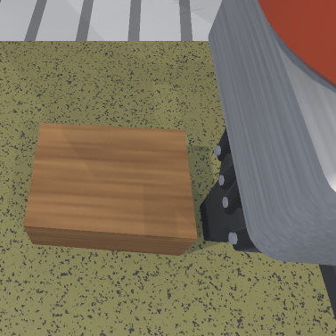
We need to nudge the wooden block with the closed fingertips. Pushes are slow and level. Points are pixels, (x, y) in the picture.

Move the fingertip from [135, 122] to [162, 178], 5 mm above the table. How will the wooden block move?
It slides, and turns clockwise by about 30° (seen from above).
